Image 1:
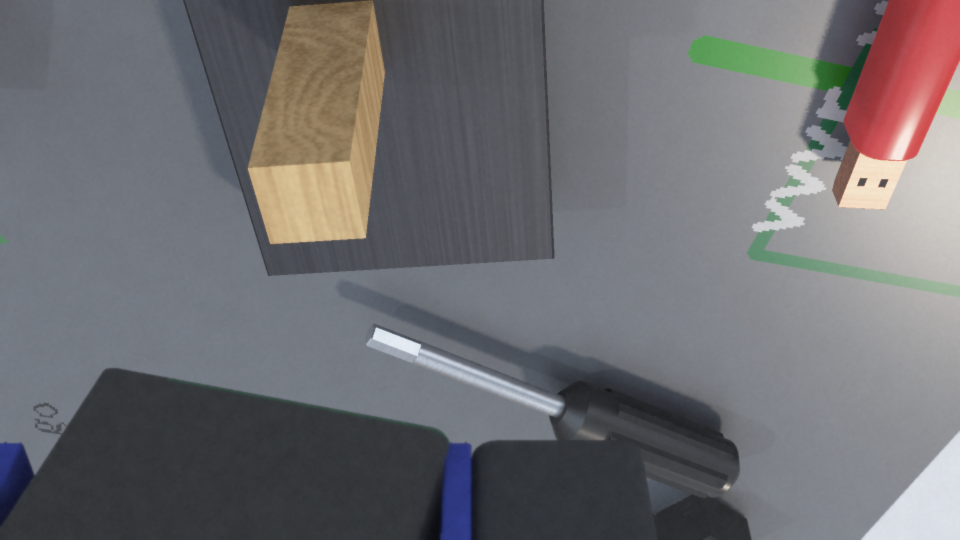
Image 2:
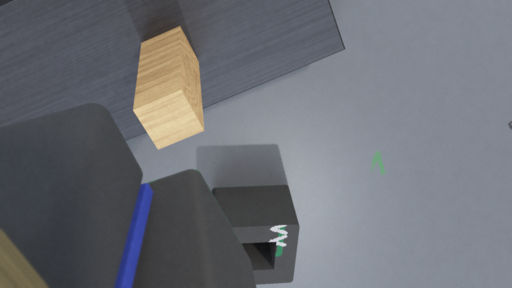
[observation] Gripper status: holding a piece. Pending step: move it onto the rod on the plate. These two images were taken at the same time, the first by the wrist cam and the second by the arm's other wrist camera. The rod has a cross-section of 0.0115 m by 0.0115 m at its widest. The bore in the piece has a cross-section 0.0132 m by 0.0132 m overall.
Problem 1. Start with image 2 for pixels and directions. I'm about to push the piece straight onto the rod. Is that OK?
No. Swing the piece's back end 6° to the left and 12° nearer to the camera, pivoting on its leading end. Turn it 5° anticlockwise, as seen from its back end. Shift the piece 4 mm to the right and 2 mm further from the camera. Then push it straight on.
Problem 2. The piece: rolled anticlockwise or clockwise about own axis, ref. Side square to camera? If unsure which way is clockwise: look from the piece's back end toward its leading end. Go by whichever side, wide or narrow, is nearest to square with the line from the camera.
anticlockwise
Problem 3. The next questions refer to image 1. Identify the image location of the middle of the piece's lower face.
(293, 500)
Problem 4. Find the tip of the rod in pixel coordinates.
(308, 204)
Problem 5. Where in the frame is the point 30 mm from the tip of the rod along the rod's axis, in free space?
(271, 409)
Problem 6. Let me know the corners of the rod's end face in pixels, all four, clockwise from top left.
(247, 168), (349, 161), (365, 238), (270, 244)
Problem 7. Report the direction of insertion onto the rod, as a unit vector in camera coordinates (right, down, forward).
[0.00, -0.69, 0.72]
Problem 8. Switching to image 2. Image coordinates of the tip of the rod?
(169, 120)
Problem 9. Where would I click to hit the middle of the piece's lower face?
(142, 247)
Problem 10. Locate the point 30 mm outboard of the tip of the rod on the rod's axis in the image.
(167, 210)
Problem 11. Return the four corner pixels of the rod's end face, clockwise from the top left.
(132, 110), (181, 89), (204, 130), (158, 149)
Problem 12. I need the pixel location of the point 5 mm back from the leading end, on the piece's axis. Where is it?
(143, 275)
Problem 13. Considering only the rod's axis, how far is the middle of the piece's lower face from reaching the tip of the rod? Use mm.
42 mm
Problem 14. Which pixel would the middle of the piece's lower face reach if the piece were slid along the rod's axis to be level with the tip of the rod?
(151, 109)
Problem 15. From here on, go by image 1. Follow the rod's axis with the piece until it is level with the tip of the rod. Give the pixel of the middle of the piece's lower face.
(340, 187)
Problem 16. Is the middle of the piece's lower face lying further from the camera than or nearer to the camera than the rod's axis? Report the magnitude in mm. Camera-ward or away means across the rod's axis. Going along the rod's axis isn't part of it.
3 mm nearer
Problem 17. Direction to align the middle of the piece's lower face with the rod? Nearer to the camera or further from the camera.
further
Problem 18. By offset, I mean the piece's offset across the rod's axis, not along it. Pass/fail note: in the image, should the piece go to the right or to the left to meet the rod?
To the left
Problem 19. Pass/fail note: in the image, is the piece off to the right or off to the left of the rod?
Off to the right
